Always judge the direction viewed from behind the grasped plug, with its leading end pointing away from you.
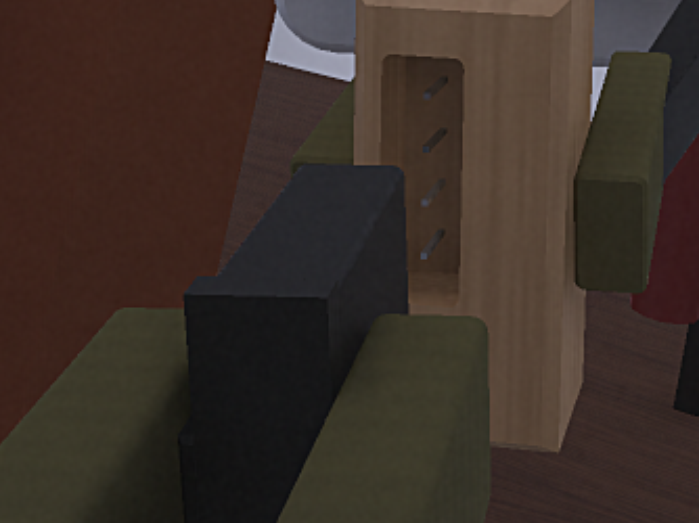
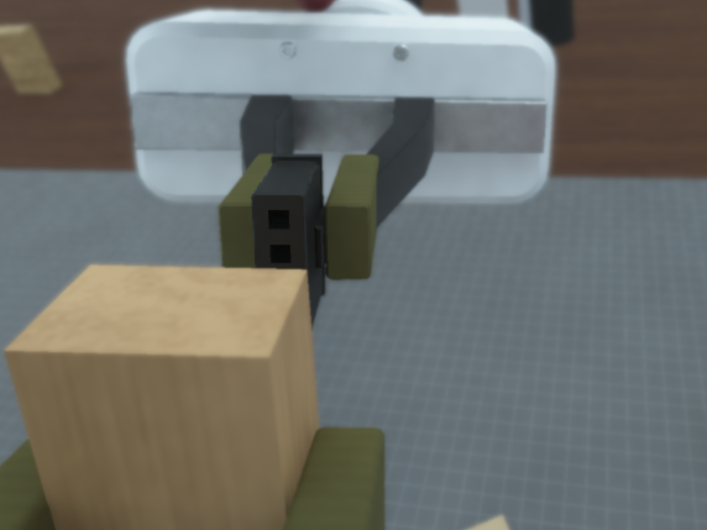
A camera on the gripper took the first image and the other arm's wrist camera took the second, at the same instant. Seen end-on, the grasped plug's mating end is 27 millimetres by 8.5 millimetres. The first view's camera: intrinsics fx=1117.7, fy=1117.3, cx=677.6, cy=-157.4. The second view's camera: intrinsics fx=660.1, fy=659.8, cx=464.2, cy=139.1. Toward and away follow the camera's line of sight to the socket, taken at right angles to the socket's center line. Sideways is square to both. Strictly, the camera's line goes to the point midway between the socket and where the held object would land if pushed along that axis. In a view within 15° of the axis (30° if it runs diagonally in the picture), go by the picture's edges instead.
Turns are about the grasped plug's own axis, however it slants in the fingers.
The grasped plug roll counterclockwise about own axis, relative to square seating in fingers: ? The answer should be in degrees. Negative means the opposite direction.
0.0
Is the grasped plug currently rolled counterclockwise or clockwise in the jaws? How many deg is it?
0.0°
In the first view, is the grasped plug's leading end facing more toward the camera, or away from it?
Away
